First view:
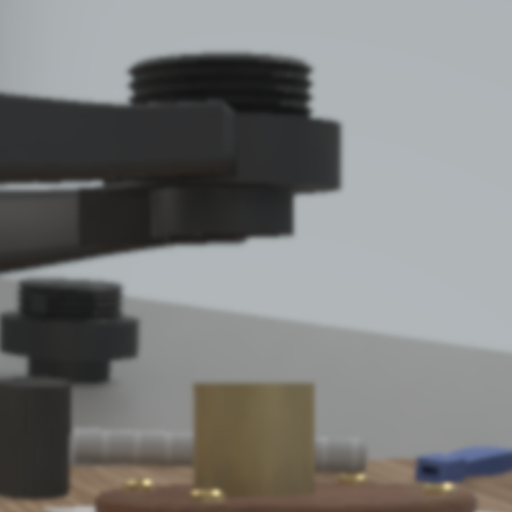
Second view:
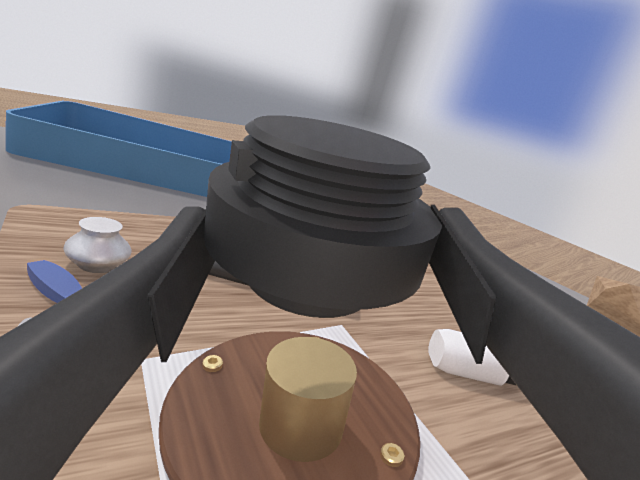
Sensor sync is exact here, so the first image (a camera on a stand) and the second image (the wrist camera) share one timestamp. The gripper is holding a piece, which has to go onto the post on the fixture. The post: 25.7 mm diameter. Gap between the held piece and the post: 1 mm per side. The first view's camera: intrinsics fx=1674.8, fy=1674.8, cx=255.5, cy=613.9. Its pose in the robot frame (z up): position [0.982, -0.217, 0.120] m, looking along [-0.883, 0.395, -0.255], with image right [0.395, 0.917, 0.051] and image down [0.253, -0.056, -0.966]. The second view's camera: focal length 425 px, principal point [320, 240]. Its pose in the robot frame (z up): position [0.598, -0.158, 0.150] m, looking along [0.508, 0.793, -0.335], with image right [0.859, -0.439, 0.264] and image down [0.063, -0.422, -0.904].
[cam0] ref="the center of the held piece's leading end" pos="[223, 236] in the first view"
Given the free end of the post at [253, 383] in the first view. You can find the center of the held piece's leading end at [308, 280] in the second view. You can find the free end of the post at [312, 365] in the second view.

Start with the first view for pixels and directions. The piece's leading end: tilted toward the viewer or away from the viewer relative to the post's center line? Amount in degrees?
3° away
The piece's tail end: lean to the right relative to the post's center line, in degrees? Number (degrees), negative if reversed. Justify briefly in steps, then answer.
Leading end at [223, 236]
30 mm back along its center line: [220, 88]
If it were straight, that would be at [222, 89]
The difference has a component of 1.7 px to the left
At about 4.82 px/mm, that's 1.7 / 4.82 = 0.4 mm
Its tail end leans asin(0.4 / 30) = 1° that way, so its leading end points to the right
Answer: -1
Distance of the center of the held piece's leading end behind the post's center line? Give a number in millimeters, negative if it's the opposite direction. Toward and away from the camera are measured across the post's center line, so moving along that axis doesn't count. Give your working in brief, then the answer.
The first view: leading end at [223, 236], post at [253, 383]
The second view: leading end at [308, 280], post at [312, 365]
Let g be the gap along the axis, d the offset away from the first view's camera, and s the offset to the right in the first view
s ≈ -6.3 mm
In the first view it looks 30.5 mm out along the axis: 1.0 g = 30.5
In the second view it looks -4.5 mm across the axis (right is positive): -0.99 d - 0.16 s = -4.5
Solving: g = 30.5 mm, d = 5.6 mm
Answer: 5.6
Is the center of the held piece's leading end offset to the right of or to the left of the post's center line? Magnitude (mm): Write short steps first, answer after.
Leading end at [223, 236], post at [253, 383]
Gap along the axis ≈ 30.5 mm
Pushed straight on, it lands at [223, 383]
Its miss has a component of 30.0 px to the left
Scale that way ≈ 4.73 px/mm
Offset = 30.0 / 4.73 = 6.3 mm
Answer: 6.3 mm left
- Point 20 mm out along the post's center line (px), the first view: [253, 286]
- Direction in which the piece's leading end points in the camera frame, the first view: [0.01, 0.98, 0.19]
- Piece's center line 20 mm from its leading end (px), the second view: [325, 203]
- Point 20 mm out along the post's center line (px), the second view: [322, 305]
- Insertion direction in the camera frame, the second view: [-0.15, 0.90, 0.40]
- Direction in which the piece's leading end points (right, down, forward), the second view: [-0.20, 0.89, 0.40]
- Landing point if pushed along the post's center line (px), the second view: [292, 379]
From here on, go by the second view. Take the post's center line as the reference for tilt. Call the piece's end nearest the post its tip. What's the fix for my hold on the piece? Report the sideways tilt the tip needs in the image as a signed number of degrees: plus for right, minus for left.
3°
